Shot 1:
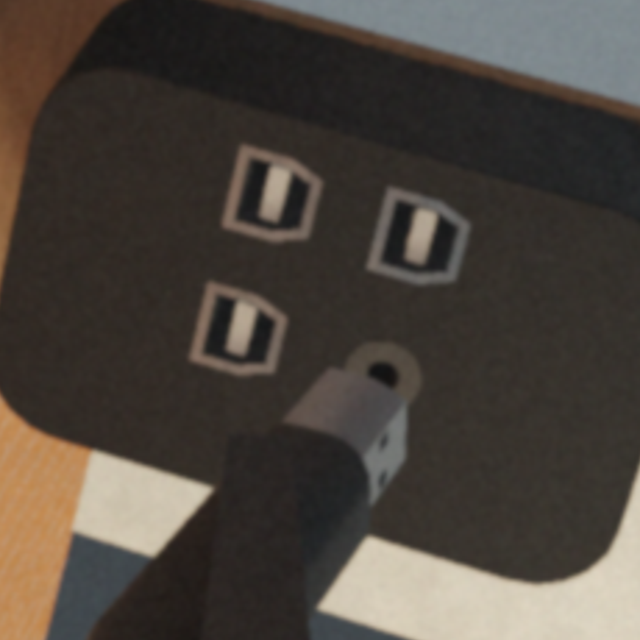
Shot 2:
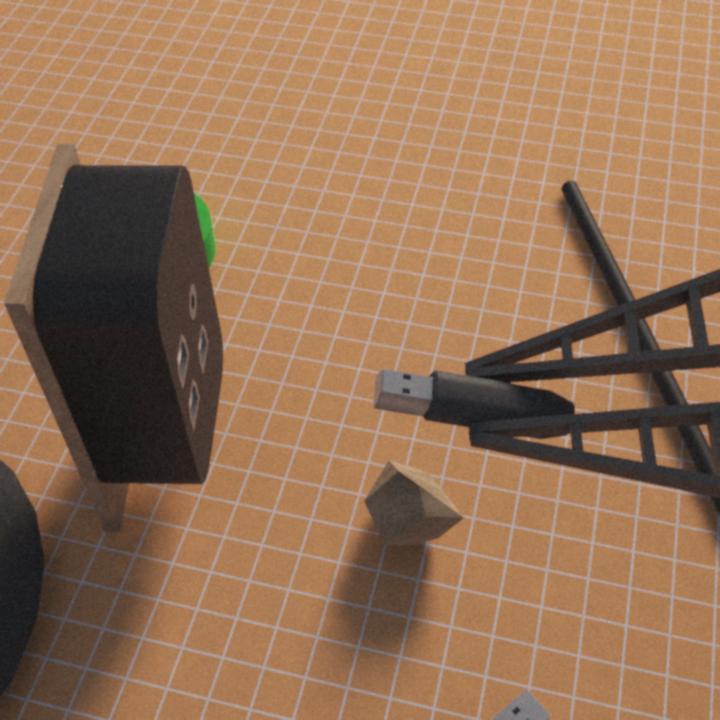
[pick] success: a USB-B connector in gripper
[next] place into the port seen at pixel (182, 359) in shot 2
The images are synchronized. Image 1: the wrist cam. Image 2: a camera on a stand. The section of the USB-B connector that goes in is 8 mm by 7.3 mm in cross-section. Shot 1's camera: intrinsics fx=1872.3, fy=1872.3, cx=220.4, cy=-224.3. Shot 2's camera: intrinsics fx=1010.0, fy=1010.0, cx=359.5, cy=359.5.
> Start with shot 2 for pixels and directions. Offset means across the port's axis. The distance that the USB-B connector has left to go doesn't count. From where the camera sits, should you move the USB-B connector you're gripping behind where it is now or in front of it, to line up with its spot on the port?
Behind

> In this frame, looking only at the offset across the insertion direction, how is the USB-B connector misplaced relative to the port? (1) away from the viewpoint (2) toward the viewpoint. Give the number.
2

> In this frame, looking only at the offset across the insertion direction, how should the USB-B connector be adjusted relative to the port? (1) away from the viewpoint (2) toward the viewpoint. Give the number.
1

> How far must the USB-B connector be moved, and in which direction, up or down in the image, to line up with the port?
5.7 mm up

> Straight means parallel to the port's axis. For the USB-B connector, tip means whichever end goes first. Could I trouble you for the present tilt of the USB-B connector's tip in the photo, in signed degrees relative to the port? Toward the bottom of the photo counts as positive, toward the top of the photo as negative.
-9.0°

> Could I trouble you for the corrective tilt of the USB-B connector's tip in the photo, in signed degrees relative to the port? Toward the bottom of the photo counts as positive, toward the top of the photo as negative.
+9.0°

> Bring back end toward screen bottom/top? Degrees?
Toward screen top, 9.0°

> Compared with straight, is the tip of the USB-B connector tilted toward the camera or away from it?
The tip is tilted 12.5° toward the camera.
